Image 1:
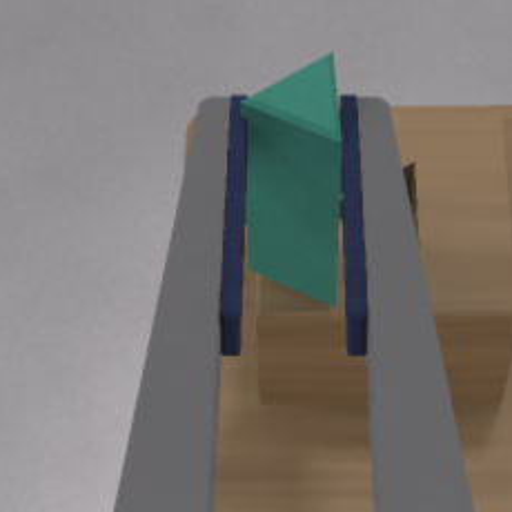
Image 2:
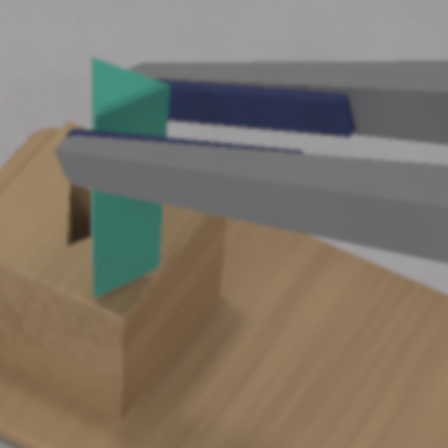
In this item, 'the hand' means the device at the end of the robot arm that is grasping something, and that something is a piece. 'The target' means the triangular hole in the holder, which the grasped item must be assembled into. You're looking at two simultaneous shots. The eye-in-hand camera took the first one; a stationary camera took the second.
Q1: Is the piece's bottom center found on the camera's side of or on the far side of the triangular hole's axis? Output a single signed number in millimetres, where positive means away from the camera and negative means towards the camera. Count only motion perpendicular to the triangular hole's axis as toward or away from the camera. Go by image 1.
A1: -9.1
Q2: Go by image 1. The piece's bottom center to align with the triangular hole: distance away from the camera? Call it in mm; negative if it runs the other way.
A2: 9.1
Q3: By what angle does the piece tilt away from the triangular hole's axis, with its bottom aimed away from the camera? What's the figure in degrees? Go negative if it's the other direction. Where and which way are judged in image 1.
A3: 0
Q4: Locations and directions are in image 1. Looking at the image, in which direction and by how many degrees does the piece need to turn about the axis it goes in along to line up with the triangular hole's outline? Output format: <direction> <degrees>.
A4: clockwise 3
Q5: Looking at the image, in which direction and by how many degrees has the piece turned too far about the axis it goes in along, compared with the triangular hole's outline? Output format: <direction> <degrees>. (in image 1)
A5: counterclockwise 3
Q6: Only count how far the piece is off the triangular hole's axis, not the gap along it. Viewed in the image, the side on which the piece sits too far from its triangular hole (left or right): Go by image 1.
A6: Left
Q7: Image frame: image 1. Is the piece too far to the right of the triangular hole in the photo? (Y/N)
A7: N
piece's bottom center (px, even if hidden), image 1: [304, 269]
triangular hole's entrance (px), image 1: [384, 208]
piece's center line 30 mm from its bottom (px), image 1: [305, 107]
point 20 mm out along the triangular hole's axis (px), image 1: [393, 102]
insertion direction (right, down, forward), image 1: [0.00, 0.54, 0.84]
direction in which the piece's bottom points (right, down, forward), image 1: [0.00, 0.54, 0.84]
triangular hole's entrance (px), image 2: [94, 214]
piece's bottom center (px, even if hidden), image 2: [114, 271]
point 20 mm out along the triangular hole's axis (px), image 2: [94, 101]
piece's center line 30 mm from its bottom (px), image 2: [118, 95]
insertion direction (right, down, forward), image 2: [0.02, 0.58, 0.82]
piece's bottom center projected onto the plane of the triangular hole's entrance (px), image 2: [114, 281]
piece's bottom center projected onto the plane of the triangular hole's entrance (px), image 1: [304, 278]
